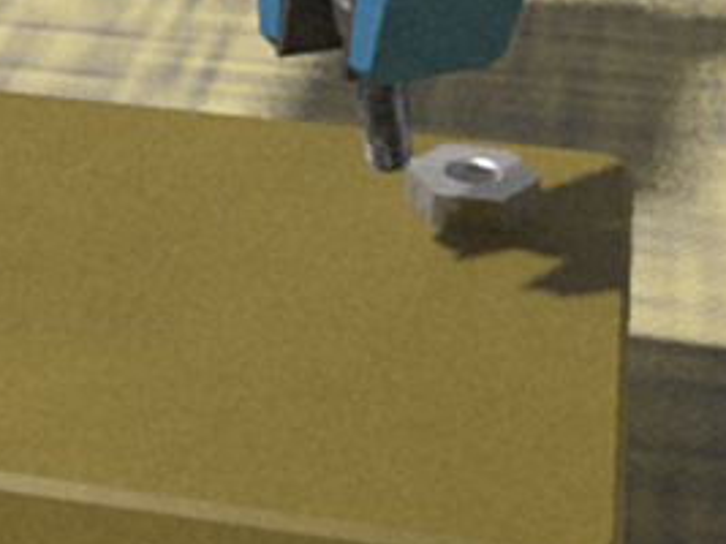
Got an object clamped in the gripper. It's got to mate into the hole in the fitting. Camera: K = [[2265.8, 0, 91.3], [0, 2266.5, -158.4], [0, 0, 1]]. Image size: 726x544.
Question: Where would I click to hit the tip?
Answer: [389, 158]
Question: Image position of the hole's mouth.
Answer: [472, 171]
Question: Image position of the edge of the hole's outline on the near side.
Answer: [472, 182]
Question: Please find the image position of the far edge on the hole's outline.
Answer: [472, 159]
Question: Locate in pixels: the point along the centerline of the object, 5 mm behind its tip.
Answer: [384, 113]
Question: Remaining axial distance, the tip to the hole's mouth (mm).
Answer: 5.2 mm
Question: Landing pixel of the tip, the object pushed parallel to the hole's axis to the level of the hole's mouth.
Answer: [387, 214]
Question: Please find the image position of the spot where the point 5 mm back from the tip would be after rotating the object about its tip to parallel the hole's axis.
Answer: [392, 103]
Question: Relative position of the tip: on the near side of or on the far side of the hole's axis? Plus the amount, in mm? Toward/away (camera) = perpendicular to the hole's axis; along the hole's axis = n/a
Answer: 9.6 mm to the near side
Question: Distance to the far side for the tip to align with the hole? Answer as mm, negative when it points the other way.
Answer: 9.6
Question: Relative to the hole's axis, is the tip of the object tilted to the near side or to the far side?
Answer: Far side
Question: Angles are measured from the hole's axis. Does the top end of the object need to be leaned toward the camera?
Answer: No
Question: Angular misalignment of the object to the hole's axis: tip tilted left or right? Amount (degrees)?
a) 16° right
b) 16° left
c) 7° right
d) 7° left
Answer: c
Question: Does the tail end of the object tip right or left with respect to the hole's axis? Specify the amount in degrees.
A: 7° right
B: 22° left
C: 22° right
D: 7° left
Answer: D
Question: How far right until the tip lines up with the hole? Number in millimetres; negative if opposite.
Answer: 7.1
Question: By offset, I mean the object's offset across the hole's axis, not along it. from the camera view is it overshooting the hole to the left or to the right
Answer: to the left
